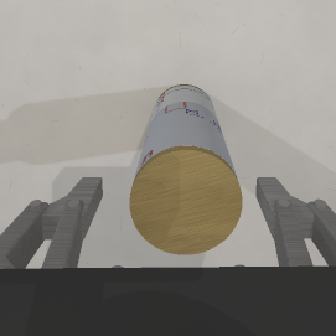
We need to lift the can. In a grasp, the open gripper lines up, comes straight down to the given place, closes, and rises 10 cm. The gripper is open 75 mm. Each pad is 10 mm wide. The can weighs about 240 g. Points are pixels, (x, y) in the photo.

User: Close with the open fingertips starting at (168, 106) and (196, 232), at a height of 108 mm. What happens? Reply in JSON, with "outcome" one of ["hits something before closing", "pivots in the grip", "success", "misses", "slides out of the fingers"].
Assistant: {"outcome": "success"}
